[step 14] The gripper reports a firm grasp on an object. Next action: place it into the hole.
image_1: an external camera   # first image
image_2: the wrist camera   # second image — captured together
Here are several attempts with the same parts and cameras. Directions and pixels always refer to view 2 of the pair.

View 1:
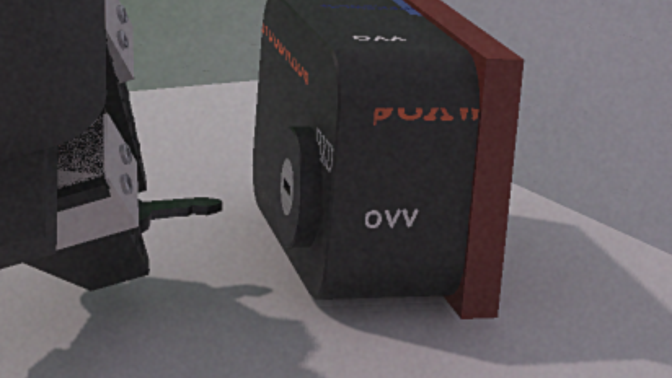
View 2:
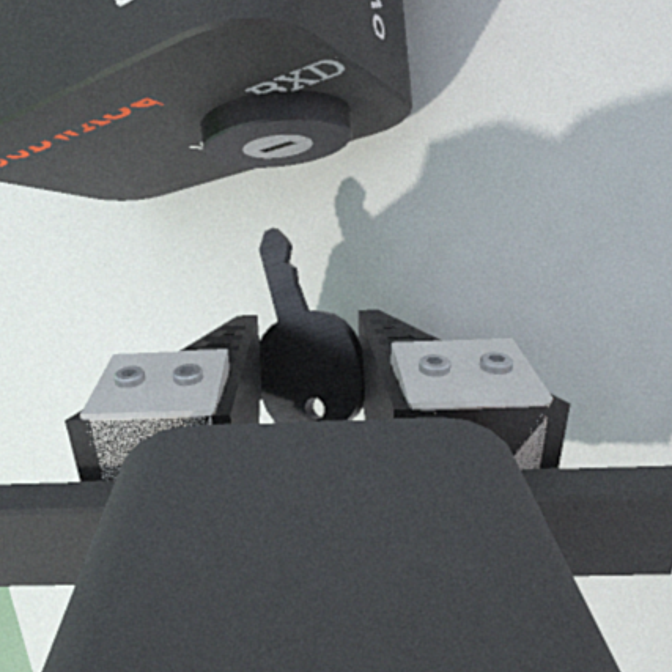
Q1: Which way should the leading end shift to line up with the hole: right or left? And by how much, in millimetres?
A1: 2.7 mm right

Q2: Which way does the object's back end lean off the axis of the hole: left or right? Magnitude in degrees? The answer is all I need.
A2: 9° right

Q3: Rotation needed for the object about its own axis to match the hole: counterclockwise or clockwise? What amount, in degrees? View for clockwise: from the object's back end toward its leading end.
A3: 0°

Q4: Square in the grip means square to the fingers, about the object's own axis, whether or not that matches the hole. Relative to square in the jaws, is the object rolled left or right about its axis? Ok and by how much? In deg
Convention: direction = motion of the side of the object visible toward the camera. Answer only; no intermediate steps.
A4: 32° left
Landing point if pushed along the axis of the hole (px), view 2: [265, 163]

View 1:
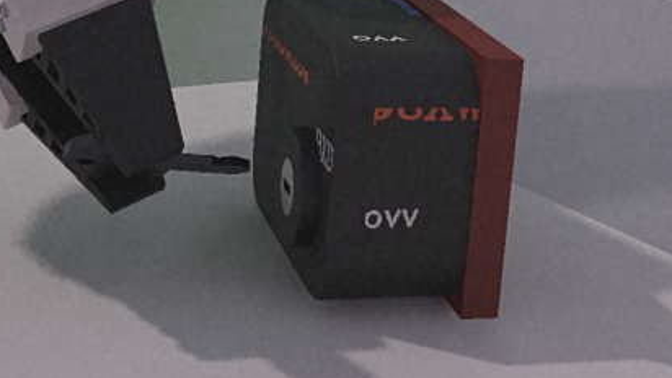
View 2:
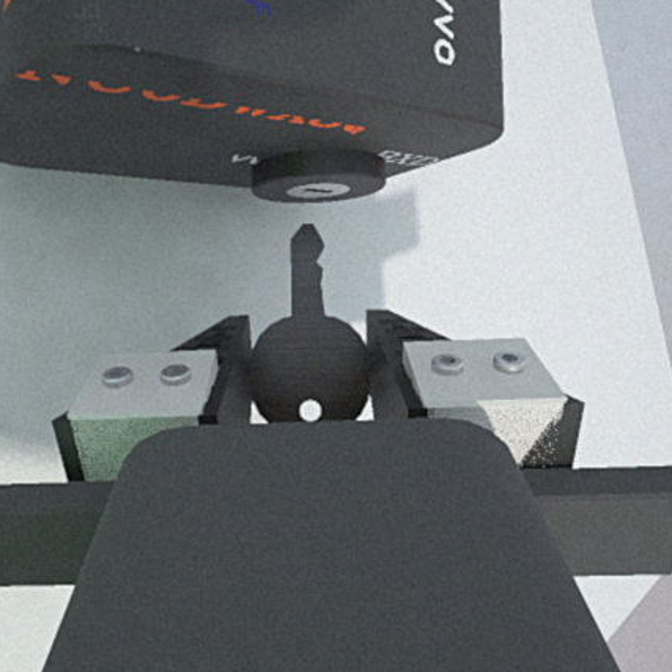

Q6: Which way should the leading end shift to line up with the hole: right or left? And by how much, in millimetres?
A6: 2.4 mm right

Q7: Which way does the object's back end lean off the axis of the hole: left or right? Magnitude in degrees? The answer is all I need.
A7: 1° left

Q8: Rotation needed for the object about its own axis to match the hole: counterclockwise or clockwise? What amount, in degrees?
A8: 36° clockwise

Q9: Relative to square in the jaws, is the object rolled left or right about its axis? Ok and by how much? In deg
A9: 0°
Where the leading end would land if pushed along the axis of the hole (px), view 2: [306, 185]

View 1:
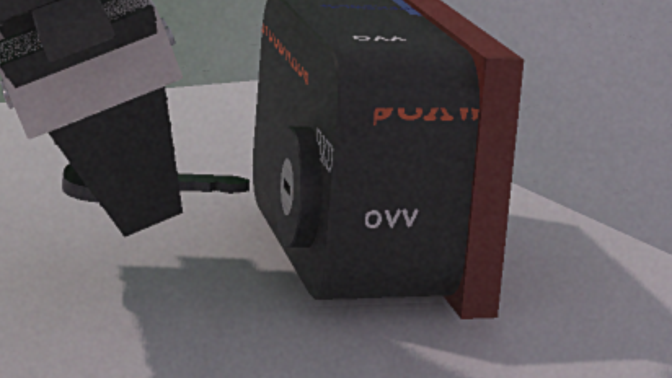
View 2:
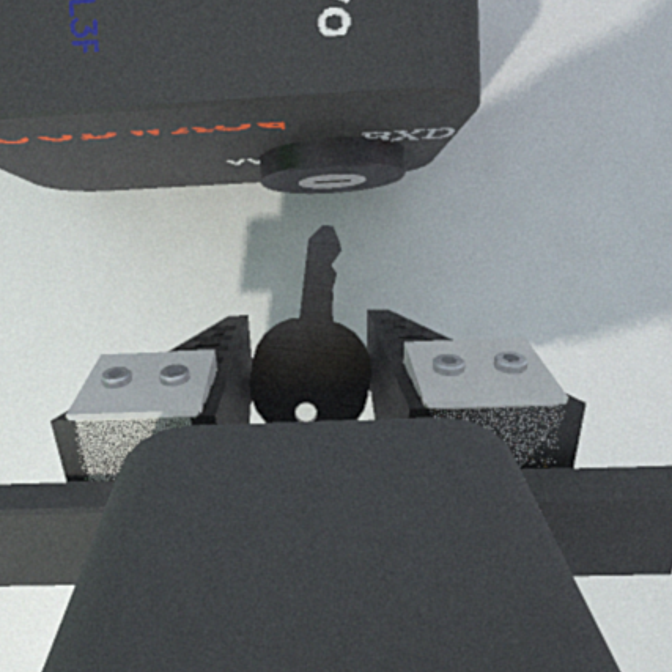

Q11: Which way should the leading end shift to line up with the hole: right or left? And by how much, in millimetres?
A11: 1.2 mm right

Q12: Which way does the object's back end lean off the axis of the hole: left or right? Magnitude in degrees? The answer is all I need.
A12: 9° left

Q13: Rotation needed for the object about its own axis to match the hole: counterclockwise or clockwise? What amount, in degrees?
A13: 0°

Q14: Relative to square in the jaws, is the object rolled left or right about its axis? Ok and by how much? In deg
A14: 0°
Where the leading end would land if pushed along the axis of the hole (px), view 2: [325, 181]
